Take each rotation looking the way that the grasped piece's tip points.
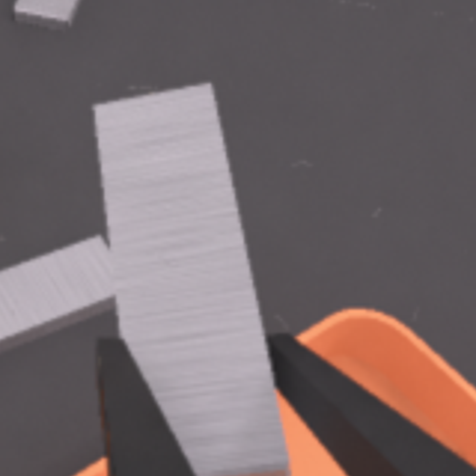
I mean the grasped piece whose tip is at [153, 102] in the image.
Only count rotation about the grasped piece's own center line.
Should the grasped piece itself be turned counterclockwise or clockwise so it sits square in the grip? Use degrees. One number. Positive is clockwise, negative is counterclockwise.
16
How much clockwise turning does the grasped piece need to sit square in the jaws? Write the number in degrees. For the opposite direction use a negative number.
16
